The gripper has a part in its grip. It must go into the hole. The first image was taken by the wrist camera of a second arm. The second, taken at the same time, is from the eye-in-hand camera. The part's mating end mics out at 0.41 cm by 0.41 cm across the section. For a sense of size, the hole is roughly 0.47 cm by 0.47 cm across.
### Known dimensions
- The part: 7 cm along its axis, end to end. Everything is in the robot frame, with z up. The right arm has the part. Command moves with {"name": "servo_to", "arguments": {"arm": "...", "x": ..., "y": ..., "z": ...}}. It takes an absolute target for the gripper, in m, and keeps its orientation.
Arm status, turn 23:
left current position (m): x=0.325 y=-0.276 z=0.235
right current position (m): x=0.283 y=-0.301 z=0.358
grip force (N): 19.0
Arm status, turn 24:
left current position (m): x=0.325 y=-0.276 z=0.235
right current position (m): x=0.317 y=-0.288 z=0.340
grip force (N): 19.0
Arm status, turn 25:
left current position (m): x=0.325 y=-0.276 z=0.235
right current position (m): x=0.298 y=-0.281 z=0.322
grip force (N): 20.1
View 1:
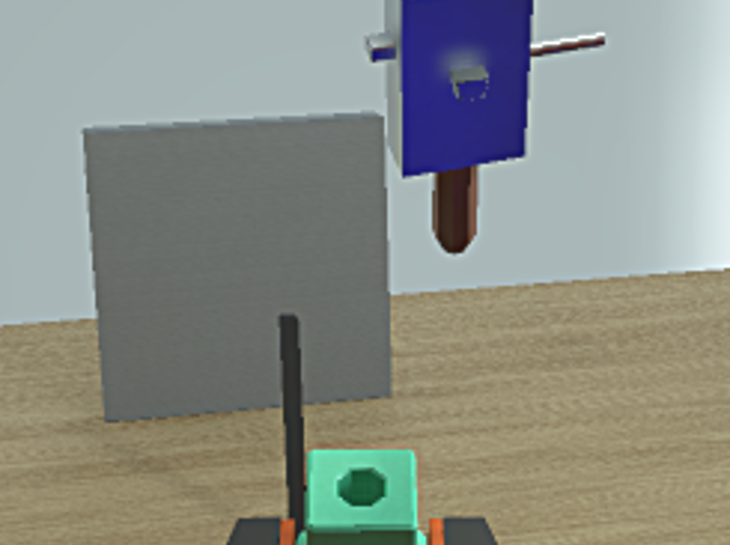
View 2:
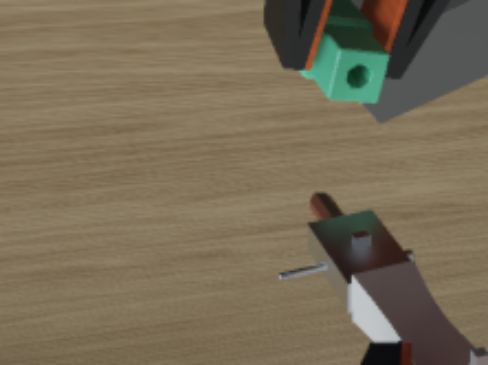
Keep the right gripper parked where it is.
{"name": "servo_to", "arguments": {"arm": "right", "x": 0.298, "y": -0.281, "z": 0.322}}
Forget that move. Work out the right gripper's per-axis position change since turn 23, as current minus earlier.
x=0.015 y=0.020 z=-0.036
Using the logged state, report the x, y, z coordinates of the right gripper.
x=0.298 y=-0.281 z=0.322
